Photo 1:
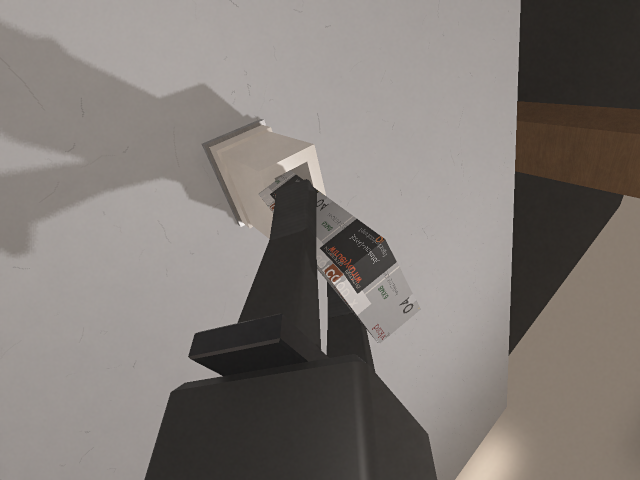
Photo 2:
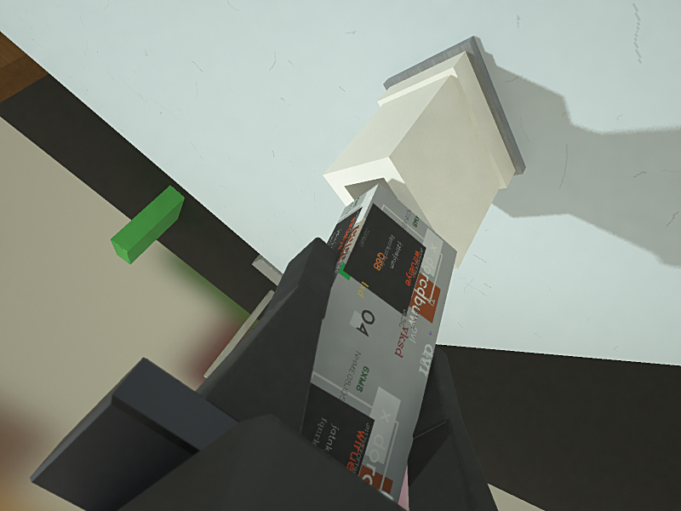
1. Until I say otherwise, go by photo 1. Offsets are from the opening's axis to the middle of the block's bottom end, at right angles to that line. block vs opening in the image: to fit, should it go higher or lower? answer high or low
high
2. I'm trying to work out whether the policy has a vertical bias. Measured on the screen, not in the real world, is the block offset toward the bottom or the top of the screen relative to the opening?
Bottom
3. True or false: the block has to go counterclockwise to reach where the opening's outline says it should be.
False.
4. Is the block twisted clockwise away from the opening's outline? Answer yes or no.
No
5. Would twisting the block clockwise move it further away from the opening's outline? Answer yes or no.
No
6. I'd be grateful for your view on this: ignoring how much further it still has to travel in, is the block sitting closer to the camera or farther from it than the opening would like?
closer
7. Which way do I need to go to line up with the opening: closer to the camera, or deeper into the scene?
Deeper into the scene.
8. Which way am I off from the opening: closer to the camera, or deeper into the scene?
Closer to the camera.
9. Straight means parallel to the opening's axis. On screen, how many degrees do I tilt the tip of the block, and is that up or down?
7°, down
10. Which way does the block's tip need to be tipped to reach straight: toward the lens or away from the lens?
Toward the lens, by 10°.
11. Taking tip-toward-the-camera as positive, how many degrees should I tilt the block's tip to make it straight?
10 degrees
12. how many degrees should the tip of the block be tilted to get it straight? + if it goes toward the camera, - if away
+10°
